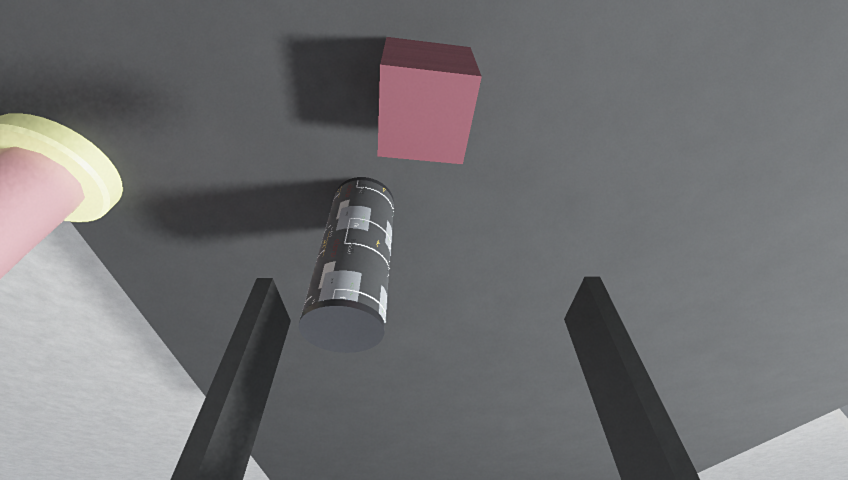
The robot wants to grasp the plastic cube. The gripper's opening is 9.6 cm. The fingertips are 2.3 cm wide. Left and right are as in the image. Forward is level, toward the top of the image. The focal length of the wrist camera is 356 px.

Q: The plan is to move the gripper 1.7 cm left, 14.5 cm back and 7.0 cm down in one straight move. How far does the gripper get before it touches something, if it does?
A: About 12.2 cm

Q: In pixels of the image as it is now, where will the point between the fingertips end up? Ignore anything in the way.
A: (402, 343)
